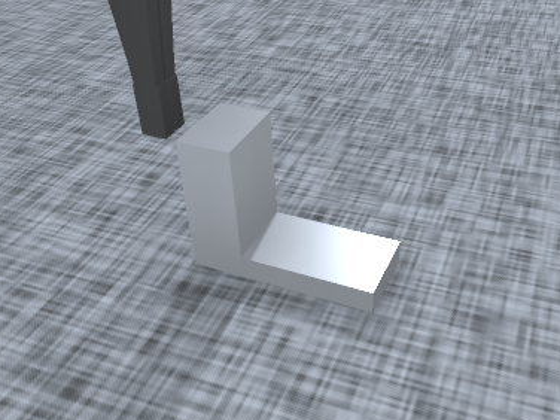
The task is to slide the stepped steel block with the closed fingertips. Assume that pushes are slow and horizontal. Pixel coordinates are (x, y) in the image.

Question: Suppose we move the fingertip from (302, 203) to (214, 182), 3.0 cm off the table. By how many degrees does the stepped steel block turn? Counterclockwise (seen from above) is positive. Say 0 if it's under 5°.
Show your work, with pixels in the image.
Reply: In the image, it goes mostly left.
The center of mass is at (258, 210). Projected to the push's height, it's at (256, 192).
The push's line passes through the center of mass.
Pushing left, through the center of mass, slides it with almost no turn.
Answer: 0
